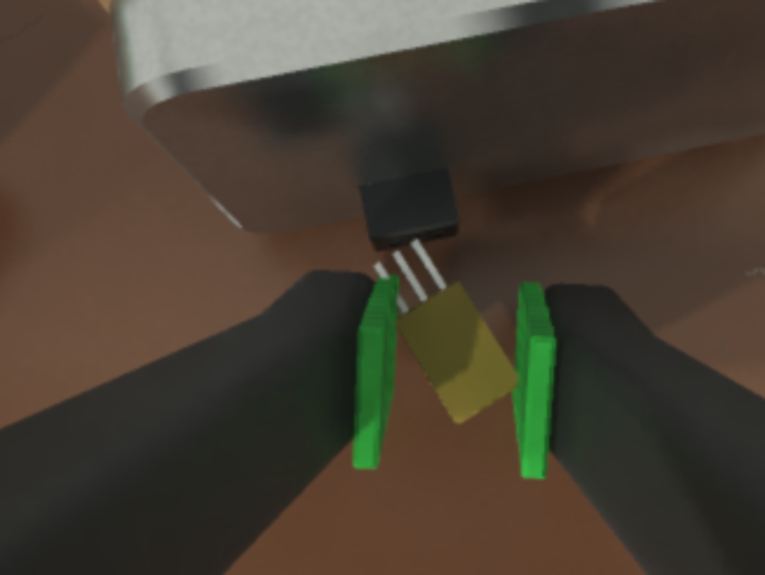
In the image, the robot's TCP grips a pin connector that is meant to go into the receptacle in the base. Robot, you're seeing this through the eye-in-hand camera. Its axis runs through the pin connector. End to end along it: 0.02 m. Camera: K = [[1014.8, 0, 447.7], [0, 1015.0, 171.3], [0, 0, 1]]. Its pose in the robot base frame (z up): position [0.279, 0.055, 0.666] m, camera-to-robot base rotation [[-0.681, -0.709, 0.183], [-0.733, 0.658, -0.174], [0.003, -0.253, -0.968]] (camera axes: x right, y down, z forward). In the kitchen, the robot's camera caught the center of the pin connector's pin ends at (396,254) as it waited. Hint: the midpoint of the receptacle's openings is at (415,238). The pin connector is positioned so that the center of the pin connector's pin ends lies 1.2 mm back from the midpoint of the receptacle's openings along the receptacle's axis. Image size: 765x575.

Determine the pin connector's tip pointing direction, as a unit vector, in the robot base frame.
[0.98, -0.19, 0.03]
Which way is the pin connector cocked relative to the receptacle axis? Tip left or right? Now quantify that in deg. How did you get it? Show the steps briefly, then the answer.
Tip at (396,254)
20 mm back along its center line: (487,402)
If it were straight, that would be at (430,426)
The difference has a component of 60.9 px right
At about 8.84 px/mm, that's 60.9 / 8.84 = 6.9 mm
Its rear end leans asin(6.9 / 20) = 20° that way, so its tip points left
Final answer: 20 degrees left
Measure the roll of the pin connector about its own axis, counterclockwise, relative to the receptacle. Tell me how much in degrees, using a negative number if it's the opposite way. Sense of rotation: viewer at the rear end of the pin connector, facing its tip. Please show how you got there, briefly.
Across its tip, its midline runs from (374,267) to (417,241)
Matched to the receptacle, that would run from (374,267) to (417,241)
So it's rolled about 0°
Final answer: 0
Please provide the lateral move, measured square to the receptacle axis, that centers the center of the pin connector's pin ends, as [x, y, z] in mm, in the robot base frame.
[-1.4, -2.3, 0.9]
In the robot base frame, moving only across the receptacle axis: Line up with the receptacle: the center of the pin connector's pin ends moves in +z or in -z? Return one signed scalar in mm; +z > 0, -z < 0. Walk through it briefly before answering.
Move right ≈ 2.6 mm, along [-0.51, -0.86, 0.00]
Move away from the camera ≈ -0.9 mm, along [0.00, 0.00, -1.00]
z: 2.6 × 0.0 + -0.9 × -1.0 = 0.9 mm
Final answer: +0.9
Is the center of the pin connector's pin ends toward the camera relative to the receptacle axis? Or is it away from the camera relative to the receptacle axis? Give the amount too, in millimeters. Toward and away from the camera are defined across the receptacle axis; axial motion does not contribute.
0.9 mm away
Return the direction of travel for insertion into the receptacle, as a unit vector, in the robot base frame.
[0.86, -0.51, 0.00]
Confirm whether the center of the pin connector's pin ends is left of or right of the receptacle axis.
left
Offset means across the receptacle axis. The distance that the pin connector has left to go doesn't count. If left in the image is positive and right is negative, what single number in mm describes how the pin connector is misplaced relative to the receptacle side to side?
+2.6 mm
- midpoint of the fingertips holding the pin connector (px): (456,336)
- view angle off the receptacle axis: 79 degrees
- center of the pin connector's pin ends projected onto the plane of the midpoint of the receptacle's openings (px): (394,244)
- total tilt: 20 degrees
